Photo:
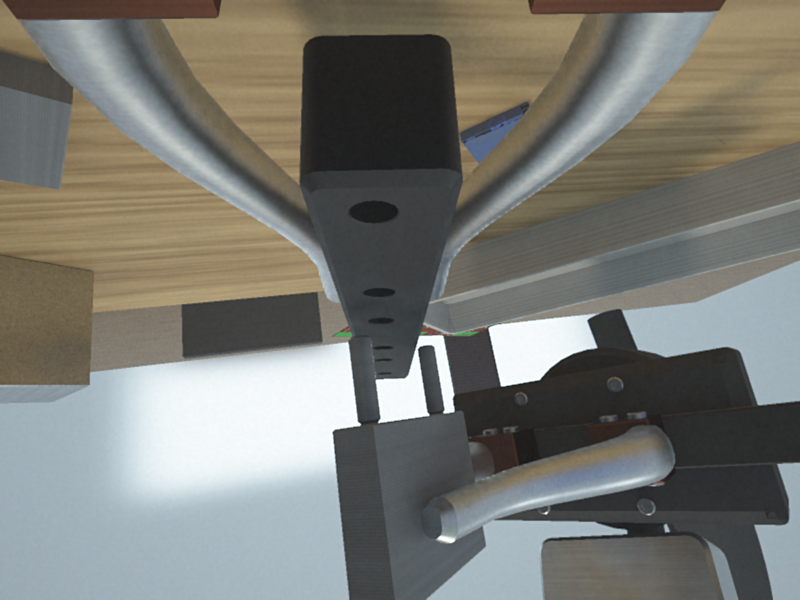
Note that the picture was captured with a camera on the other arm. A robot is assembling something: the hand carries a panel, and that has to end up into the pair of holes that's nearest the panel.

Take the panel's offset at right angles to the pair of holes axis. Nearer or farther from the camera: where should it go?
farther
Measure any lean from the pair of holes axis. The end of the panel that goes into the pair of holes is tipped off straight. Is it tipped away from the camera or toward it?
toward
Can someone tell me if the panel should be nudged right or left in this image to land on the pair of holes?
It should be nudged left.
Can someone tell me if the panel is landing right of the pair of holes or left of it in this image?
It's landing right of it.
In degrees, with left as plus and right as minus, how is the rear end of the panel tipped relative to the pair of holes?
-6°
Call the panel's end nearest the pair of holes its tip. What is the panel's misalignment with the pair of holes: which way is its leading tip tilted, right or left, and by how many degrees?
Left, 6 degrees
